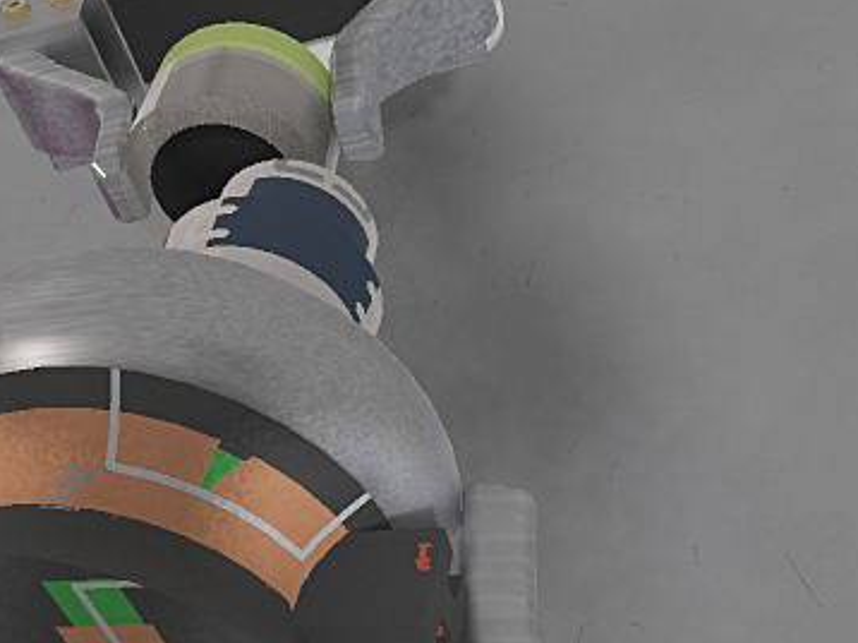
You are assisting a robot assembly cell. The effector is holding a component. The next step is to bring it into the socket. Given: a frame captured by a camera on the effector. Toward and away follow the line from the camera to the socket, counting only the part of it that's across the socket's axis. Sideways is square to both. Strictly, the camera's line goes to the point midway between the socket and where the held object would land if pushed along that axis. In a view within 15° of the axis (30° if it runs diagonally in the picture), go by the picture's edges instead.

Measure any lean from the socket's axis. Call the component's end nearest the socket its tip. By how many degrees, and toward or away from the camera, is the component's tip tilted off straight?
2 degrees, toward the camera.
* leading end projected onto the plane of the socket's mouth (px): x=316, y=153
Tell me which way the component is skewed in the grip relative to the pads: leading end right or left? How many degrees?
6 deg right
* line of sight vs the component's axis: 39 deg
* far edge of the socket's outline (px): x=210, y=243
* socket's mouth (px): x=224, y=187
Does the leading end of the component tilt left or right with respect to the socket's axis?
right
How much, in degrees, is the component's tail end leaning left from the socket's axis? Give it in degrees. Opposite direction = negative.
6
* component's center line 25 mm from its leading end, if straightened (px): x=270, y=347
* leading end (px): x=299, y=224
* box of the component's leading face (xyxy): [224, 159, 374, 285]
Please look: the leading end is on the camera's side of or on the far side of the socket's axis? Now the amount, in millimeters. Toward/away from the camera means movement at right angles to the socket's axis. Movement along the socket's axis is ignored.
10.7 mm to the camera's side
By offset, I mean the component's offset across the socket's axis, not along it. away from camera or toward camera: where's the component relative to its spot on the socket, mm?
toward camera, 10.7 mm
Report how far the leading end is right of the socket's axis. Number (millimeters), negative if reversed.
11.3
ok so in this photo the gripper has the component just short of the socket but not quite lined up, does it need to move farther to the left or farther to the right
farther to the left
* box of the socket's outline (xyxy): [150, 123, 298, 246]
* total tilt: 6 deg
